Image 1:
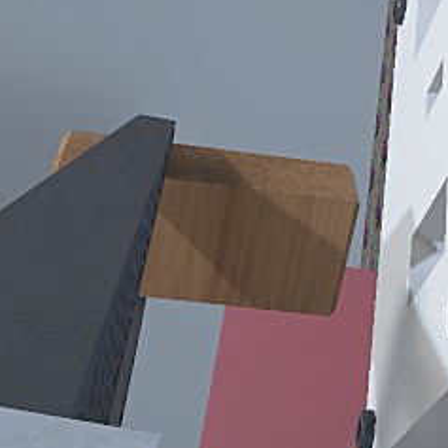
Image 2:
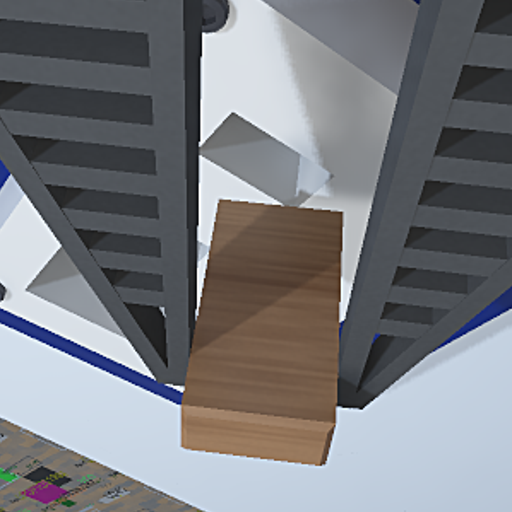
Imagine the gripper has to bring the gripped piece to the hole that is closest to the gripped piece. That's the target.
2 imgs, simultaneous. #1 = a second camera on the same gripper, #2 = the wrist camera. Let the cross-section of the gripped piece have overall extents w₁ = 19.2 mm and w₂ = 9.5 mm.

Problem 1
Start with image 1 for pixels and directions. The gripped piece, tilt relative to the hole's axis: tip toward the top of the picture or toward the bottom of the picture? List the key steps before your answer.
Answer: Tip at (345, 240)
20 mm back along its center line: (206, 224)
If it were straight, that would be at (207, 215)
The difference has a component of 8.8 px toward the bottom of the picture
At about 7.26 px/mm, that's 8.8 / 7.26 = 1.2 mm
Its rear end leans asin(1.2 / 20) = 3° that way, so its tip points toward the top of the picture
Answer: up

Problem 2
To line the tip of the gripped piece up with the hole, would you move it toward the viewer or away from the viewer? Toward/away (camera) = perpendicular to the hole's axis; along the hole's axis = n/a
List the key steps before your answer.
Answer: Image 1: tip at (345, 240), hole at (426, 243)
Image 2: tip at (278, 224), hole at (264, 163)
Let g be the gap along the axis, d the offset away from image 1's camera, and s the offset downward in image 1
s ≈ 1.6 mm
In image 1 it looks 11.5 mm out along the axis: 0.98 g + 0.21 d = 11.5
In image 2 it looks 3.5 mm across the axis (right is positive): 0.58 d + 0.82 s = 3.5
Solving: g = 10.9 mm, d = 3.8 mm
Answer: toward

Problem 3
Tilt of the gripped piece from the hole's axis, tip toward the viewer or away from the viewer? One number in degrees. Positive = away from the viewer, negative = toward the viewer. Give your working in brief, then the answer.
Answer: If it were straight, the gripped piece would be seen about 83° from end-on
It's seen about 79° from end-on
Its rear end leans 83 - 79 = 4° toward the viewer, so its tip points away from the viewer
Answer: 4

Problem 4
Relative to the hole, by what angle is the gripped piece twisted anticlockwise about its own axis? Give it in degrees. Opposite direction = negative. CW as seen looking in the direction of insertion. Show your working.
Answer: Across its tip, its midline runs from (333, 290) to (357, 188)
Matched to the hole, that would run from (332, 263) to (358, 215)
So it's rolled about 32° anticlockwise
Answer: 32

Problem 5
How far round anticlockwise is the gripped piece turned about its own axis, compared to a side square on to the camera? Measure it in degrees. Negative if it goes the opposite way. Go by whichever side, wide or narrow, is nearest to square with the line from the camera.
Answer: -34
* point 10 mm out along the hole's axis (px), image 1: (357, 231)
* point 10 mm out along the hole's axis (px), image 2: (258, 207)
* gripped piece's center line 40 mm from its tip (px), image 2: (255, 432)
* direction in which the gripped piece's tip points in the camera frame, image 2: [0.13, -0.75, 0.65]
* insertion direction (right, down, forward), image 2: [0.15, -0.81, 0.57]
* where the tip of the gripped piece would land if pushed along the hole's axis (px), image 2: (284, 176)
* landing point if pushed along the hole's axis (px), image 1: (419, 254)

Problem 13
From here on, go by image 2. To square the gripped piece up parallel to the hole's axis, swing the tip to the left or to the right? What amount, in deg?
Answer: right, 1°

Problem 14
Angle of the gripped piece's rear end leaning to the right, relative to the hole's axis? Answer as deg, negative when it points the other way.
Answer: 1
